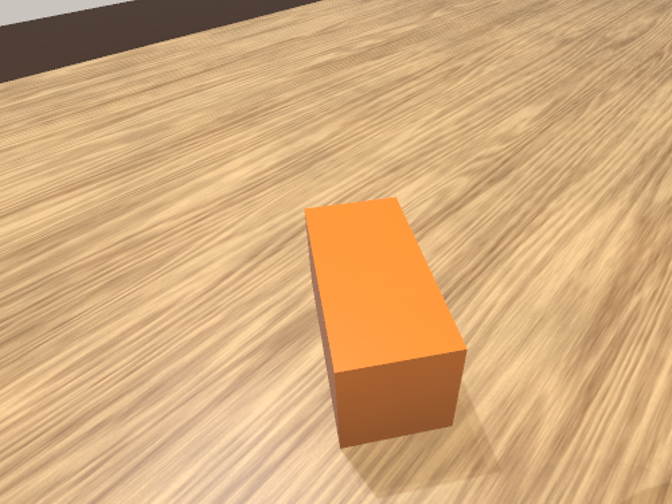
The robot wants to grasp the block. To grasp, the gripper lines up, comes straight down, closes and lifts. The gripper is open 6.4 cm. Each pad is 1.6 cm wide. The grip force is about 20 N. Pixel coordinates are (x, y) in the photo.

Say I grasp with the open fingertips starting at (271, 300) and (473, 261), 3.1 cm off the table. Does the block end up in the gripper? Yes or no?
Yes
